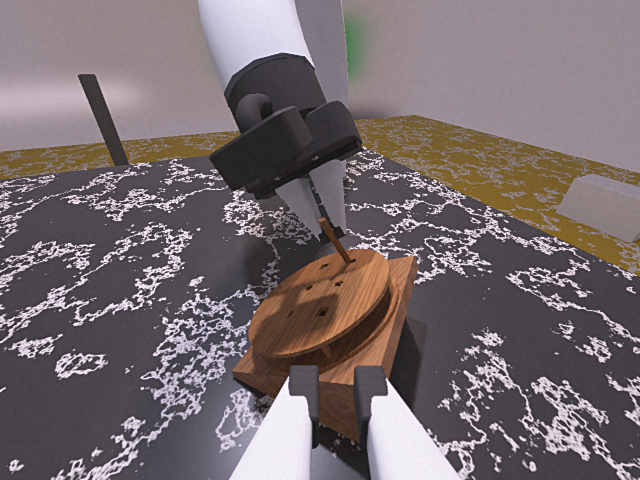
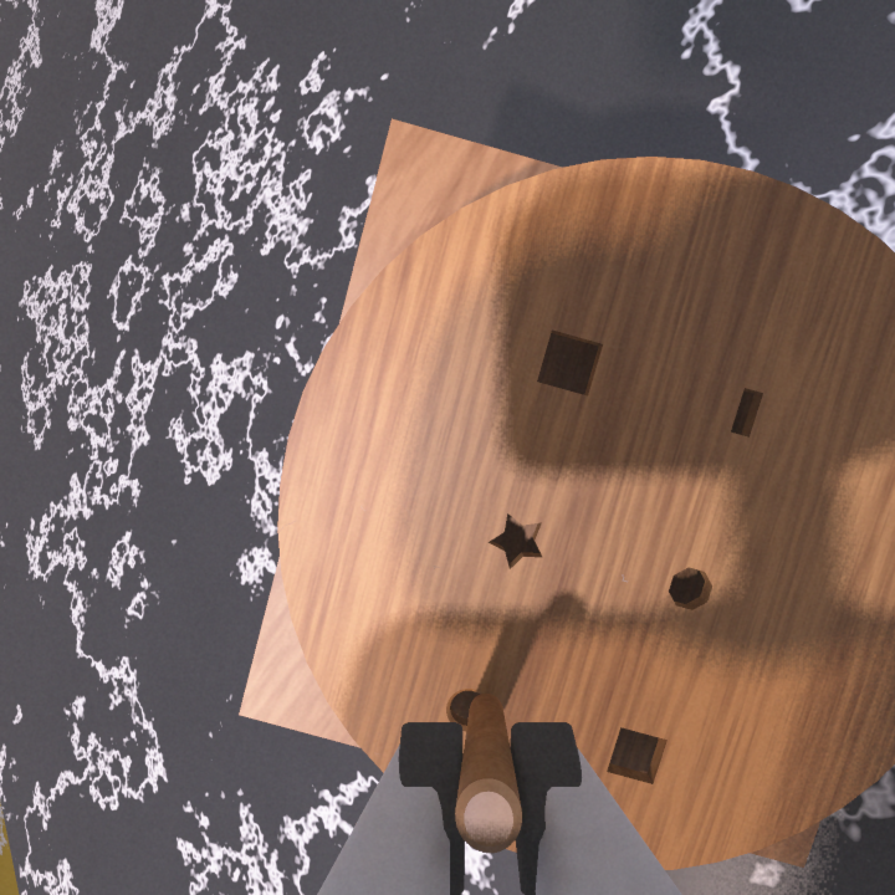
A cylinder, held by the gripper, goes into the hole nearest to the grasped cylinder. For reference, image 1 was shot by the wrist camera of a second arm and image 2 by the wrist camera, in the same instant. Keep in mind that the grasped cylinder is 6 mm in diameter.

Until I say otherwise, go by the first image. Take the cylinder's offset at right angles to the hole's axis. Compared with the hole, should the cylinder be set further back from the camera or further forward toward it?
Further forward

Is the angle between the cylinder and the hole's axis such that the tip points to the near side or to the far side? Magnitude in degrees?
far side, 19 degrees

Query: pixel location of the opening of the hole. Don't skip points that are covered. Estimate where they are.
x=352, y=261

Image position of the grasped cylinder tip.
x=348, y=261

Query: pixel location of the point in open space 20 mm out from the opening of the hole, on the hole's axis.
x=342, y=242

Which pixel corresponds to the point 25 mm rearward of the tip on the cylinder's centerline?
x=336, y=243

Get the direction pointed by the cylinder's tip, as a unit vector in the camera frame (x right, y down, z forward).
[0.46, 0.66, 0.59]

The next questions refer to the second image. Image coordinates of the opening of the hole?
x=468, y=710

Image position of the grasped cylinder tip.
x=486, y=710

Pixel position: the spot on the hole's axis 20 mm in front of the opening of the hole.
x=471, y=782

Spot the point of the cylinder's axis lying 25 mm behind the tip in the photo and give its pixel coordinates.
x=487, y=743

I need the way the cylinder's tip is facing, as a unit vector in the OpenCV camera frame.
[0.05, 0.24, 0.97]

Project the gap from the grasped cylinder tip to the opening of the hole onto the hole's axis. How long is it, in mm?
0.9 mm

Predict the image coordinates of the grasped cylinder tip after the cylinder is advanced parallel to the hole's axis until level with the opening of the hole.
x=486, y=708

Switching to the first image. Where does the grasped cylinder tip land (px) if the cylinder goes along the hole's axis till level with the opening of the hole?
x=348, y=262
